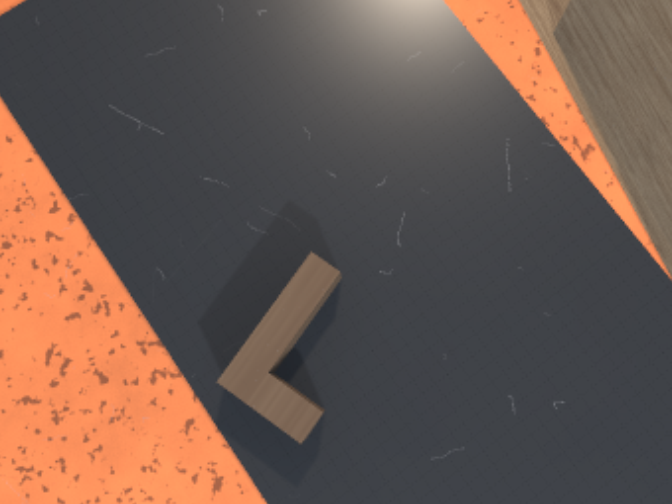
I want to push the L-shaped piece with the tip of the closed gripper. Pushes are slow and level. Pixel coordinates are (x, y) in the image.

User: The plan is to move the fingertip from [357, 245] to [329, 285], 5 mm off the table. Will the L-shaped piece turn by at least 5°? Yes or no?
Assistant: No
